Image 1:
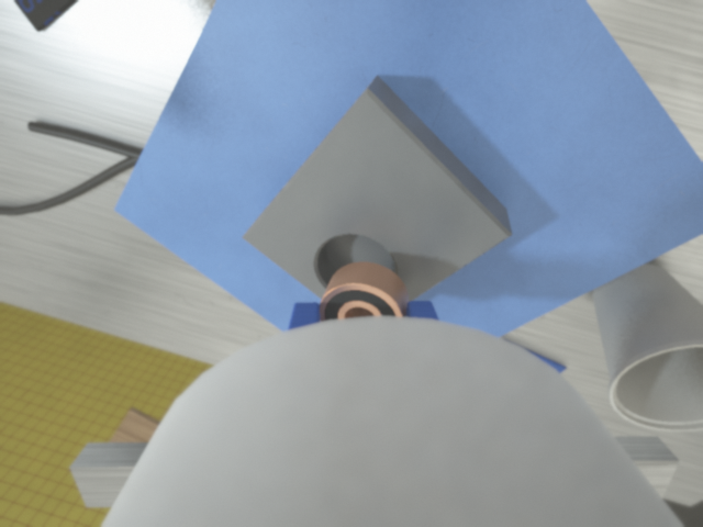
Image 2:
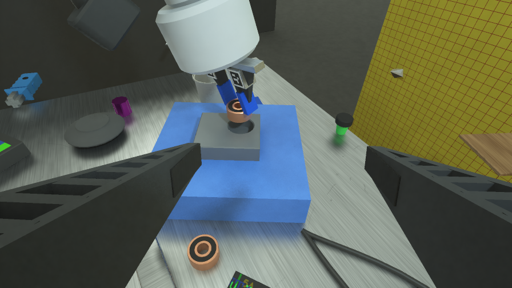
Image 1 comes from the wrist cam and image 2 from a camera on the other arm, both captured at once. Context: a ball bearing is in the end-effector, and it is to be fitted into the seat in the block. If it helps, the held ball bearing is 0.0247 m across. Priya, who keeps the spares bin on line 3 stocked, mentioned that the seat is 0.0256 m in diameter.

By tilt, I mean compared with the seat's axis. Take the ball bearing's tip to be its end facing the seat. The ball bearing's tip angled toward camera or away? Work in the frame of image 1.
away
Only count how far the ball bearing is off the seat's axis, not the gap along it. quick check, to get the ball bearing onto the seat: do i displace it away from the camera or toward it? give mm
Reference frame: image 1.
toward the camera, 2 mm
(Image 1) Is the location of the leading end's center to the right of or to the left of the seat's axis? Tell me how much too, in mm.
Right, 6 mm
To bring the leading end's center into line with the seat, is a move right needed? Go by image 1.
No
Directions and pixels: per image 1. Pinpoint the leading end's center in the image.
[367, 296]
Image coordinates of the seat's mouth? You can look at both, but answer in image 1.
[355, 270]
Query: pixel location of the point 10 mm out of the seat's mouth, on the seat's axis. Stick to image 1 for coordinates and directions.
[348, 290]
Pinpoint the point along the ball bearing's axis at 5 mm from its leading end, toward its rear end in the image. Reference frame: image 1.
[364, 306]
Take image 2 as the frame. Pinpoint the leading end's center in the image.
[239, 114]
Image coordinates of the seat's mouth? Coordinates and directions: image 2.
[240, 125]
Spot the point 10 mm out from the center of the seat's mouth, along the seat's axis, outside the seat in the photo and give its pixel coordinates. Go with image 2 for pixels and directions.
[240, 117]
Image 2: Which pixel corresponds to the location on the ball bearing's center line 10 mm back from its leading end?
[239, 106]
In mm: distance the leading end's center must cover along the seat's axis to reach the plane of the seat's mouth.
8 mm
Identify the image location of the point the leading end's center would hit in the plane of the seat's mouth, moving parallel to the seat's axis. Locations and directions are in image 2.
[239, 121]
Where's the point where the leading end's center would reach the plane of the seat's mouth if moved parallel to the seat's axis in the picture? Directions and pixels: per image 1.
[372, 279]
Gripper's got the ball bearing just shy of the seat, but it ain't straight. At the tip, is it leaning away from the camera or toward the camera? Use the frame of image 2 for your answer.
Away
